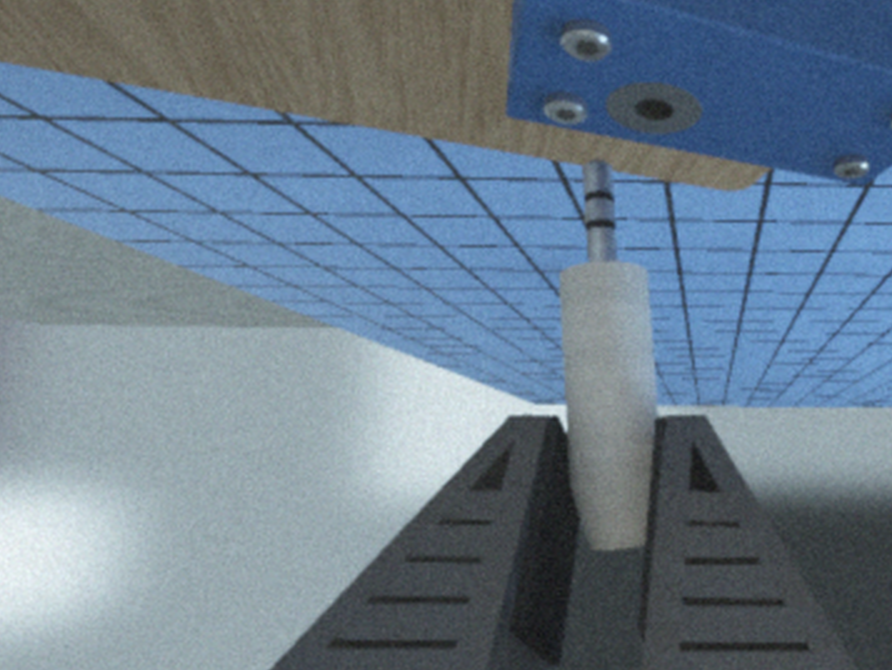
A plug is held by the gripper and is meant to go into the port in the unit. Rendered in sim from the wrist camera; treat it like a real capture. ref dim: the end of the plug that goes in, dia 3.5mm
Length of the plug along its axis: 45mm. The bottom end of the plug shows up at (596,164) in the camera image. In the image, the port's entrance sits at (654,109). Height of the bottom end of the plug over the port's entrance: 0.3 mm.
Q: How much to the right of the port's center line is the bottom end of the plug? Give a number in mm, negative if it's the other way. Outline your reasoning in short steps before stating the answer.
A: Tip at (596,164), port at (654,109)
Gap along the axis ≈ 0.3 mm
Pushed straight in, it lands at (597,161)
Its miss has a component of 55.1 px left
Scale that way ≈ 9.05 px/mm
Offset = 55.1 / 9.05 = 6.1 mm
Answer: -6.1
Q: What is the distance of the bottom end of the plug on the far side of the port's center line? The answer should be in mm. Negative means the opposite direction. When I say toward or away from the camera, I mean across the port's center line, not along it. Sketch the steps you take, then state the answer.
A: Tip at (596,164), port at (654,109)
Gap along the axis ≈ 0.3 mm
Pushed straight in, it lands at (597,161)
Its miss has a component of 57.0 px to the far side
Scale that way ≈ 4.34 px/mm
Offset = 57.0 / 4.34 = 13.1 mm
Answer: 13.1
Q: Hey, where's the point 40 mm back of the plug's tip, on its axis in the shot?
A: (618,499)
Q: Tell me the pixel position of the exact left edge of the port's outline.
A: (634,107)
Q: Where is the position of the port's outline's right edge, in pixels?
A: (673,111)
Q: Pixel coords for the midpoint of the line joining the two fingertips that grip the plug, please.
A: (618,448)
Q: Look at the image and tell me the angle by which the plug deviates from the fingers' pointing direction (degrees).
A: 25 degrees
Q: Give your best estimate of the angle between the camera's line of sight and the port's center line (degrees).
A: 60 degrees
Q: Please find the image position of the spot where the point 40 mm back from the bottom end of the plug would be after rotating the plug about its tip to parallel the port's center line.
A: (583,501)
